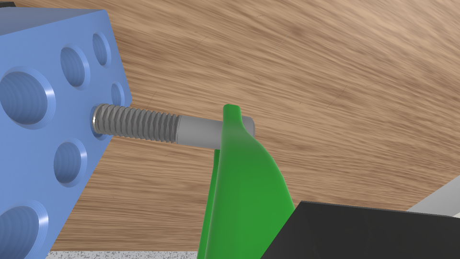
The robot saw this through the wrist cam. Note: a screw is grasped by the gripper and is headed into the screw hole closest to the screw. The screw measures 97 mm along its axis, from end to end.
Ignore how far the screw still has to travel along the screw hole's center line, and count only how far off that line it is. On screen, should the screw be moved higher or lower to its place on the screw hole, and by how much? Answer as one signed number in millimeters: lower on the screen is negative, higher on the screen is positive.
-2 mm
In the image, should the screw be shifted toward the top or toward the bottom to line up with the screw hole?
Toward the bottom
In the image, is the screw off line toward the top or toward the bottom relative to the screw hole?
Toward the top
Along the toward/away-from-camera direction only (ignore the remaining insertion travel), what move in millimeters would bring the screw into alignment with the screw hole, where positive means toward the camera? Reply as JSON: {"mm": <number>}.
{"mm": -4}
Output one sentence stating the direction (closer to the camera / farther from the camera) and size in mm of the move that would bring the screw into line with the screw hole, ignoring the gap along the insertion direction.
Move it 4 mm farther from the camera.
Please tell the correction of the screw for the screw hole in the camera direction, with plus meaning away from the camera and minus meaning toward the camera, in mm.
+4 mm
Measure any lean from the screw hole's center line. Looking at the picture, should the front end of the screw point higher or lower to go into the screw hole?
lower
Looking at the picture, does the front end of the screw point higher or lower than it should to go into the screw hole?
higher
